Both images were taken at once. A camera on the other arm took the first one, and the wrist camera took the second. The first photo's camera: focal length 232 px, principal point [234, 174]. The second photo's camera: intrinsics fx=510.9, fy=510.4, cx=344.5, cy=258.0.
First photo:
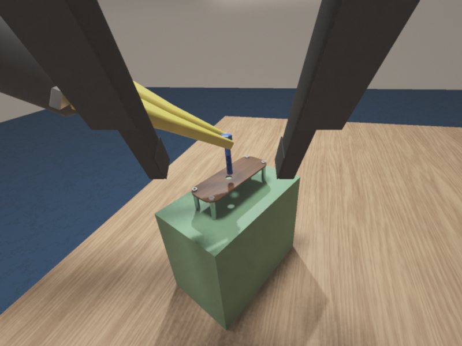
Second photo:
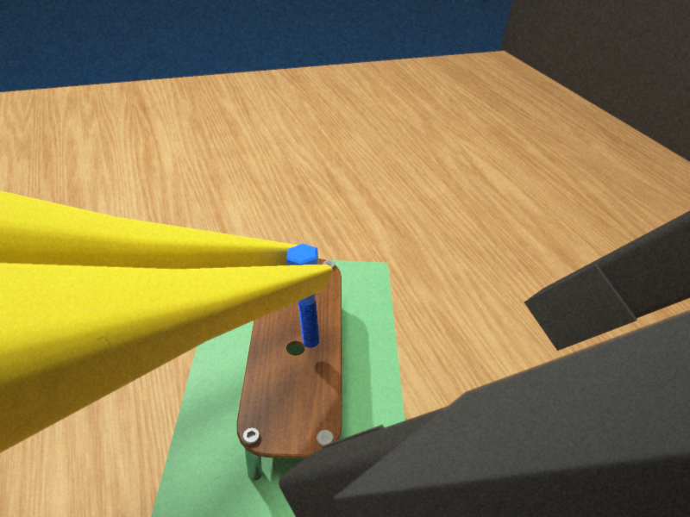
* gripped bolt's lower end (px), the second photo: [311, 342]
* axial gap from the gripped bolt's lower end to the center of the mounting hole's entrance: 8 mm
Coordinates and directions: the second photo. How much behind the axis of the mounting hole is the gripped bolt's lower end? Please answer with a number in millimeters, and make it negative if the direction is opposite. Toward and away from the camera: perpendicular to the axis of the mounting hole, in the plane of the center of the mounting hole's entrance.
-4
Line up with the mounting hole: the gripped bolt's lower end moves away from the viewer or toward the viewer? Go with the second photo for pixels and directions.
away
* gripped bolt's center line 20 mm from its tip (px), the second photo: [306, 299]
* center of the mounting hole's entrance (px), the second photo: [295, 348]
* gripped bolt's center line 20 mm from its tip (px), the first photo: [228, 154]
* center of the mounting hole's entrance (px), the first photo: [228, 177]
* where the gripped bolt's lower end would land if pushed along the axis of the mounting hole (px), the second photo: [310, 356]
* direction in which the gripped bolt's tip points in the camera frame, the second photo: [0.03, 0.80, 0.60]
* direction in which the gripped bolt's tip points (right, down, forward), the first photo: [0.08, 0.91, 0.41]
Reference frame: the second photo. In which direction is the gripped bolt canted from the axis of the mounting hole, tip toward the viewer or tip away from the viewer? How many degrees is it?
5° toward
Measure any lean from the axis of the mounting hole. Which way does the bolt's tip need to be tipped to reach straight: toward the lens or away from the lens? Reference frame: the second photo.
Away from the lens, by 5°.
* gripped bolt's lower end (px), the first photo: [230, 173]
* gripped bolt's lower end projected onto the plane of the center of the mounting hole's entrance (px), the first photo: [230, 180]
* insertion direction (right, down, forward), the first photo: [0.06, 0.85, 0.52]
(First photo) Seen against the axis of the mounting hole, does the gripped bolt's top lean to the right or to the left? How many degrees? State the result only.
1° left
